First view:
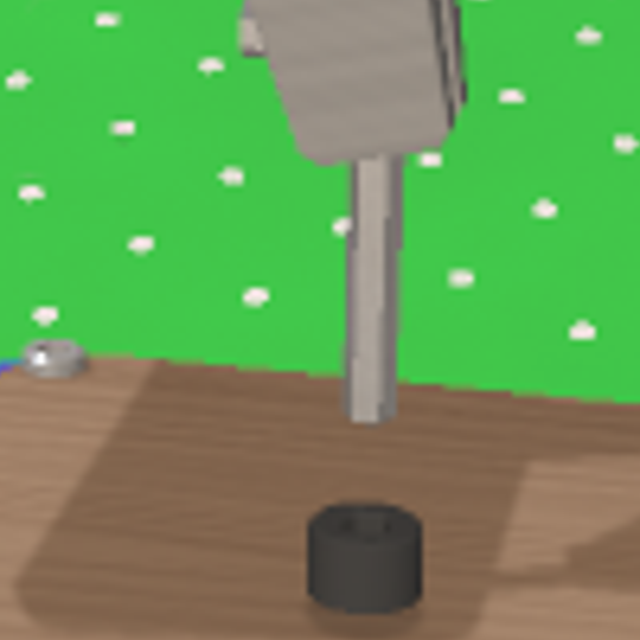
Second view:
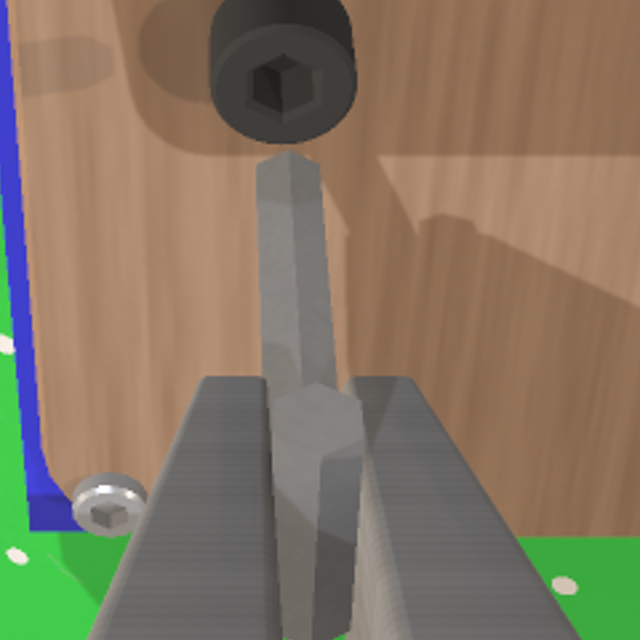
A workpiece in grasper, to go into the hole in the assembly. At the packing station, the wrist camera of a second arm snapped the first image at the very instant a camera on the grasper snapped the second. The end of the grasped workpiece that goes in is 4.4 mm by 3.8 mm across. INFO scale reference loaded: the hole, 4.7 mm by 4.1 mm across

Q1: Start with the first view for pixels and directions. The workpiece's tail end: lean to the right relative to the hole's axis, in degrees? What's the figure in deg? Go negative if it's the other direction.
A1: 0
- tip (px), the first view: (368, 417)
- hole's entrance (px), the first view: (366, 521)
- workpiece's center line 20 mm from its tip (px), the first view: (376, 176)
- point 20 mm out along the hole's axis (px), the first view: (373, 289)
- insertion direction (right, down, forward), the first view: [-0.06, 0.86, 0.50]
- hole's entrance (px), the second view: (283, 89)
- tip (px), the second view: (287, 175)
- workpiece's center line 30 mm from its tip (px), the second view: (309, 569)
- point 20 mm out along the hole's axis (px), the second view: (295, 294)
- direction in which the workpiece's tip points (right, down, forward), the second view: [0.00, -0.57, 0.82]
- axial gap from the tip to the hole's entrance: 9.2 mm
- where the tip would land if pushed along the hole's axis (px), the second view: (282, 88)
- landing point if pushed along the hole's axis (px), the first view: (365, 522)
